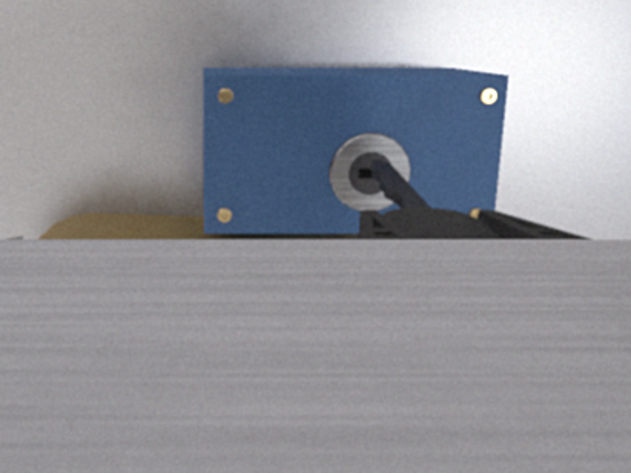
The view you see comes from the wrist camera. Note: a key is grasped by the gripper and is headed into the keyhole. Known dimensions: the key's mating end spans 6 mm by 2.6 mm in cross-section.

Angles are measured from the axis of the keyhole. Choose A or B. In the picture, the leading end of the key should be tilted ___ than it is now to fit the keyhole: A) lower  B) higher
A

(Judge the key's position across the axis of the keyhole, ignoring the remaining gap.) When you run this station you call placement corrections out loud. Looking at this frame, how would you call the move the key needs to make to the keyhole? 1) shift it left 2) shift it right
2

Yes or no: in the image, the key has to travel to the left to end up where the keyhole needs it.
No

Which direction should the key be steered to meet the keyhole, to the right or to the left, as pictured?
It should be steered to the right.

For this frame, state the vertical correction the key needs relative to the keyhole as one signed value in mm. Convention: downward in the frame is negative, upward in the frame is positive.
-4.4 mm
